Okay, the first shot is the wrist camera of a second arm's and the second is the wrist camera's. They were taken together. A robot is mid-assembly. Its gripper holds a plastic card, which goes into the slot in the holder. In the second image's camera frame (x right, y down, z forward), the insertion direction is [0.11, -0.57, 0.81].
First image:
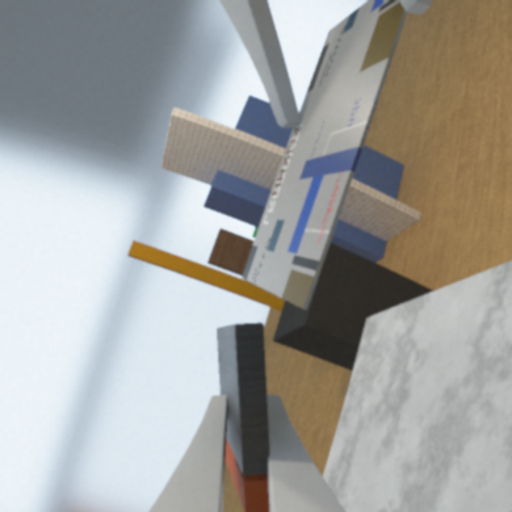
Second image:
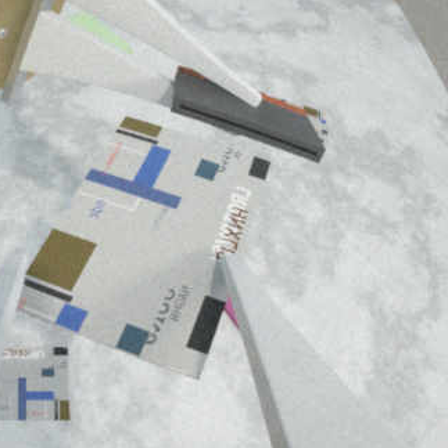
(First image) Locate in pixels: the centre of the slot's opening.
(235, 325)
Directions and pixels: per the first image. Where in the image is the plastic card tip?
(267, 291)
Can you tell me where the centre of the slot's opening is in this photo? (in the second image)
(250, 130)
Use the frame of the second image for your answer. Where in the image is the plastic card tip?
(197, 138)
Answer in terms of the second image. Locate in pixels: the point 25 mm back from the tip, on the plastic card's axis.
(175, 184)
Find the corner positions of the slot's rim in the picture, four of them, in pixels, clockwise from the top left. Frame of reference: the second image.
(183, 105), (314, 152), (313, 154), (182, 108)
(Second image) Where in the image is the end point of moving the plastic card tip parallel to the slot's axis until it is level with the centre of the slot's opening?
(197, 129)
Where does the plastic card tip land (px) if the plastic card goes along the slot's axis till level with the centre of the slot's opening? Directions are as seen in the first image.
(269, 322)
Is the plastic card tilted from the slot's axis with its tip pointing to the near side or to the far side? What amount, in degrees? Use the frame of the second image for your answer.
near side, 13.3°
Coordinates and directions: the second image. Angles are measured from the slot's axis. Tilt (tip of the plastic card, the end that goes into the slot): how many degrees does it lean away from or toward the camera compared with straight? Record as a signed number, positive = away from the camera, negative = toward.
-13.3°
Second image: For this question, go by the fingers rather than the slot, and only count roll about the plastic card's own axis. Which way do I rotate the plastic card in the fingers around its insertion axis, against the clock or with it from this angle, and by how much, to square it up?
Against the clock, 3.3°
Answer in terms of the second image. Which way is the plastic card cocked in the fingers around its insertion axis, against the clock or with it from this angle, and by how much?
With the clock, 3.3°
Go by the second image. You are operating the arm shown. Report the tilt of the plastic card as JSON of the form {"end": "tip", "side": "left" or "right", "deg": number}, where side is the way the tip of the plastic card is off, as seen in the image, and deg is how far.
{"end": "tip", "side": "right", "deg": 18.8}
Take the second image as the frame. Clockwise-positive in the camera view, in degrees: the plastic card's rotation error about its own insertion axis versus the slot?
-8.0°
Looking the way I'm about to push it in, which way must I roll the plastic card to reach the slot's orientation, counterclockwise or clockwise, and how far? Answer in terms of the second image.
Clockwise, 8.0°.
